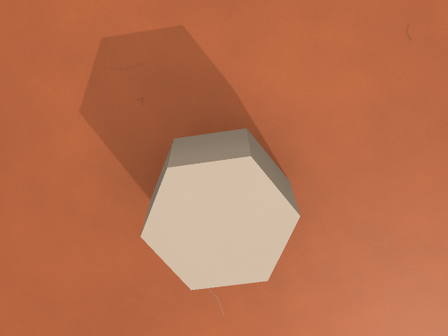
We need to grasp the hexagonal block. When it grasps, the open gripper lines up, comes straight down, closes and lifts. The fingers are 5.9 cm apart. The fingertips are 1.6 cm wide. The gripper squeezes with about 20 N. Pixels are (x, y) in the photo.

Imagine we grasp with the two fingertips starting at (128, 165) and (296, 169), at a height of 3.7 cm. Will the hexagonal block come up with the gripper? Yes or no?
No
